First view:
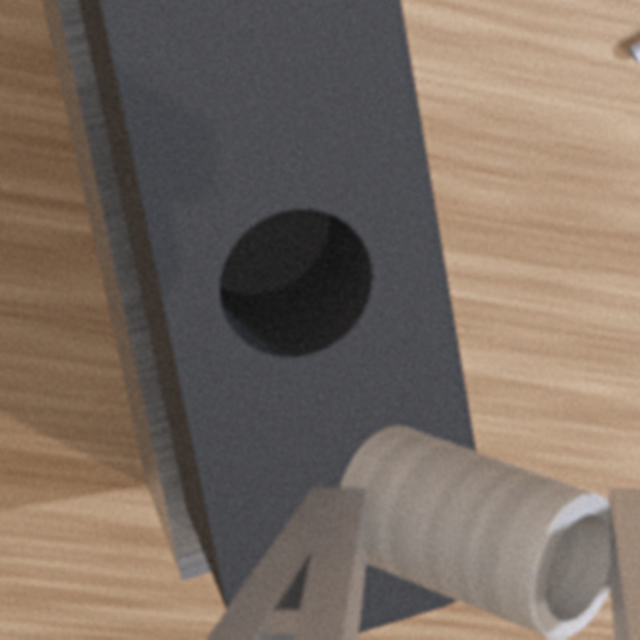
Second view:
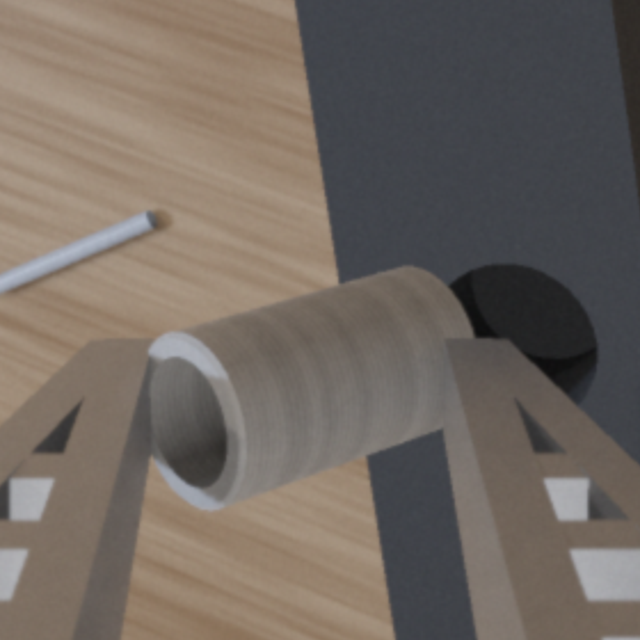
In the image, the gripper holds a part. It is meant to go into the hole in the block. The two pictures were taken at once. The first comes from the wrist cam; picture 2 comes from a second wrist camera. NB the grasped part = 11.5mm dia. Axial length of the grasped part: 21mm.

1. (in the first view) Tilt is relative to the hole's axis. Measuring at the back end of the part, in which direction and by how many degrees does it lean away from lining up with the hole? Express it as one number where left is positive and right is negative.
-33°
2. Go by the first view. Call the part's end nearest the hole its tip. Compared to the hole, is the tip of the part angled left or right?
Left.
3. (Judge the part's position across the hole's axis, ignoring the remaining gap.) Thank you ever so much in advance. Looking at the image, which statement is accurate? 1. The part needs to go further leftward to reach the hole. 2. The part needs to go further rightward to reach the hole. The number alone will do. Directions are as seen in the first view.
1
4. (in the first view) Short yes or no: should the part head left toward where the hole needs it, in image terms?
Yes
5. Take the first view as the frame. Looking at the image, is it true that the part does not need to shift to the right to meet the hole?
Yes
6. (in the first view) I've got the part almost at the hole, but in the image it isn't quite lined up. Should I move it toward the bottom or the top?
top
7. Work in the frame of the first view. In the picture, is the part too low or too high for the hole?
It's too low in the picture.
